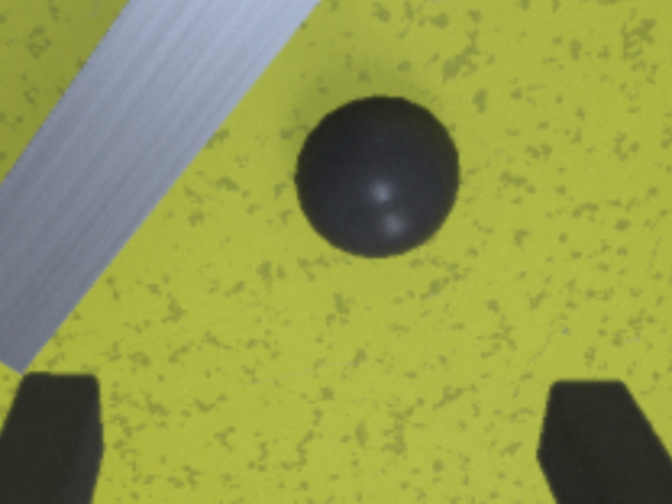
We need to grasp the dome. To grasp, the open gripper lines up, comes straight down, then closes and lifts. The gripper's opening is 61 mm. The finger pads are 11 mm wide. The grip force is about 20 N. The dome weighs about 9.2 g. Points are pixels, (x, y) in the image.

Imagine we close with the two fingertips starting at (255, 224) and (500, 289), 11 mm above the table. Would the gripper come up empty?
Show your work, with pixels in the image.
Way in: clear.
The fingers overlap it by 6 mm from their tips.
They meet a corner or a slope.
That's too steep for friction to hold.
Answer: Yes
